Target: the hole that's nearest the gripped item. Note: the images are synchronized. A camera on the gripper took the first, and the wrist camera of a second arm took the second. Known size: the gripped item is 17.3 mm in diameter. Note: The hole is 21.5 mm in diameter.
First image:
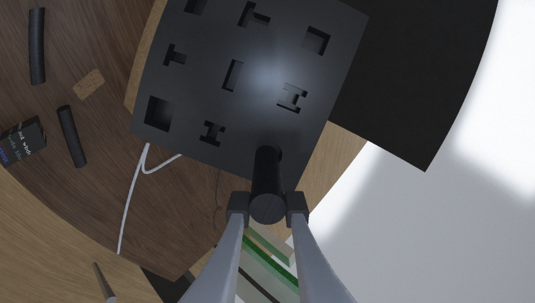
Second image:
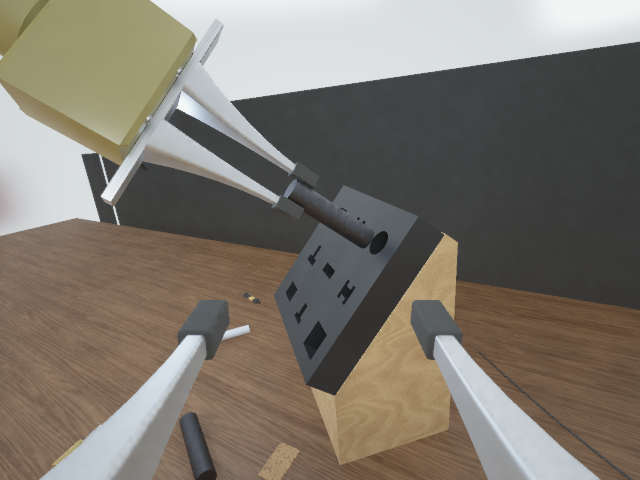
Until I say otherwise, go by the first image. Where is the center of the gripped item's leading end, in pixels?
[266, 156]
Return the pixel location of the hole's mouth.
[268, 154]
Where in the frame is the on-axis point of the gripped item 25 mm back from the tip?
[266, 168]
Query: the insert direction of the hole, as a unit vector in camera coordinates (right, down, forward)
[0.00, -0.31, 0.95]
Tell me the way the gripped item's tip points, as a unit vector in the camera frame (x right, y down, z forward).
[-0.01, -0.31, 0.95]
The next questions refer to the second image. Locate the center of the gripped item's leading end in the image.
[366, 239]
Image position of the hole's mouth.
[378, 242]
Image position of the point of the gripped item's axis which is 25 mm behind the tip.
[342, 223]
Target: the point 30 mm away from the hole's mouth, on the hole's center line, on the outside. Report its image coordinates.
[350, 224]
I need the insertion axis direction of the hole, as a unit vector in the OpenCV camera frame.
[0.80, 0.47, 0.38]
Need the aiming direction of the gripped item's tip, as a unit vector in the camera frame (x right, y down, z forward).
[0.79, 0.48, 0.39]
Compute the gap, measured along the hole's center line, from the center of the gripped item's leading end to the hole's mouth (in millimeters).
10
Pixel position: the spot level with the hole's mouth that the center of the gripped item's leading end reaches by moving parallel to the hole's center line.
[376, 244]
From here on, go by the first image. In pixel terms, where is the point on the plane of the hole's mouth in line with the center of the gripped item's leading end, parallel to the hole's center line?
[266, 152]
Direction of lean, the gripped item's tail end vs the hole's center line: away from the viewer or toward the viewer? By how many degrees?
0.4° away
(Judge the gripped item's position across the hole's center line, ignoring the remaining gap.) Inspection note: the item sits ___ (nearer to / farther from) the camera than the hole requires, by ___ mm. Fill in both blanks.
Nearer to, 2 mm
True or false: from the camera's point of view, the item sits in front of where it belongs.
True
